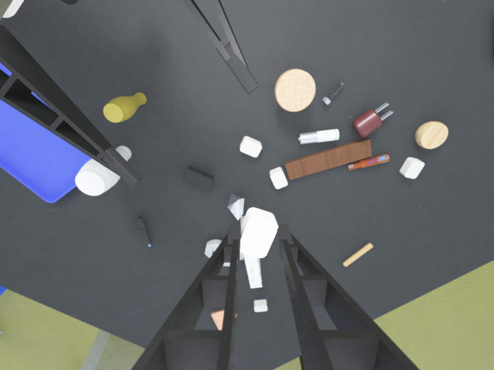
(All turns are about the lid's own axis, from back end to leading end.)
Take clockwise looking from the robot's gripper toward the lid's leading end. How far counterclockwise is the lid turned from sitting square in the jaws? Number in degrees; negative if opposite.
-20
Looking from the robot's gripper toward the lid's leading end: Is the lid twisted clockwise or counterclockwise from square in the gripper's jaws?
Clockwise
